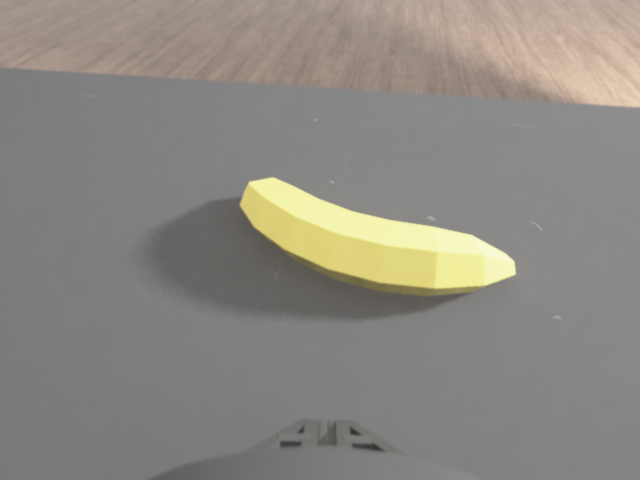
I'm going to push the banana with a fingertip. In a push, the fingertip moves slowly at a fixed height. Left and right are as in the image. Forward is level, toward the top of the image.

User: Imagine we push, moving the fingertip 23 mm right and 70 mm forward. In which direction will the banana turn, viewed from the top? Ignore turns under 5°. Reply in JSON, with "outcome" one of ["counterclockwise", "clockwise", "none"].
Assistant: {"outcome": "counterclockwise"}
